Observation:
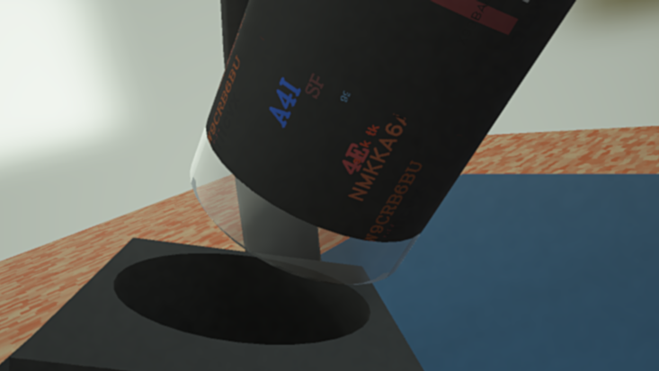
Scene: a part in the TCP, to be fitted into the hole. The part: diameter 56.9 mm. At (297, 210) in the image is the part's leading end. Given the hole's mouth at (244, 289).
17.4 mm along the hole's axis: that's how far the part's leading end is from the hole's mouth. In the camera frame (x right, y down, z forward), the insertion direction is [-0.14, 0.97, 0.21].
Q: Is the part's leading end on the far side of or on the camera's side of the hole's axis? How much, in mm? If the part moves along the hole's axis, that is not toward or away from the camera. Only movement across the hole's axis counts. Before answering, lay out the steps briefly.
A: Leading end at (297, 210), hole at (244, 289)
Gap along the axis ≈ 17.4 mm
Pushed straight in, it lands at (287, 276)
Its miss has a component of 19.0 px away from the camera
Scale that way ≈ 1.27 px/mm
Offset = 19.0 / 1.27 = 15.0 mm
Final answer: Far side, 15.0 mm
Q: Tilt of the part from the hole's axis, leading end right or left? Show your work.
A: Leading end at (297, 210)
50 mm back along its center line: (393, 18)
If it were straight, that would be at (328, 0)
The difference has a component of 59.9 px right
At about 4.58 px/mm, that's 59.9 / 4.58 = 13.1 mm
Its tail end leans asin(13.1 / 50) = 15° that way, so its leading end points left
Final answer: Left
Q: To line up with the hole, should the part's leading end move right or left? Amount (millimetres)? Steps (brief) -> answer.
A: Leading end at (297, 210), hole at (244, 289)
Gap along the axis ≈ 17.4 mm
Pushed straight in, it lands at (287, 276)
Its miss has a component of 40.7 px right
Scale that way ≈ 4.09 px/mm
Offset = 40.7 / 4.09 = 10.0 mm
Final answer: Left, 10.0 mm
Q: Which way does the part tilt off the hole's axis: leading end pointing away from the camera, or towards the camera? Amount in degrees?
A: Away, 21°
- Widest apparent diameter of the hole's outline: 257 px
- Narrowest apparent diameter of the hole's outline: 86 px
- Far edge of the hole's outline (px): (253, 256)
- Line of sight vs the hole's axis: 71°
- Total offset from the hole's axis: 18.0 mm
